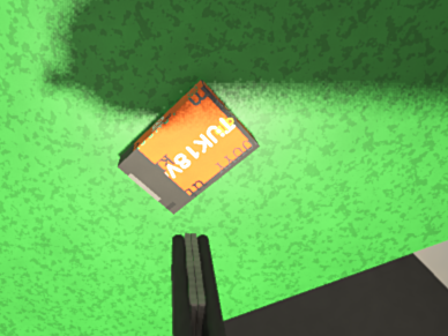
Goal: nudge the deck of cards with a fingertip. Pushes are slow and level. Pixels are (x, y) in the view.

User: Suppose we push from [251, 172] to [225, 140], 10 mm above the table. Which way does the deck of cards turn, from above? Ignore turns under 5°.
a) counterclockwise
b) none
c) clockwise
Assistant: a
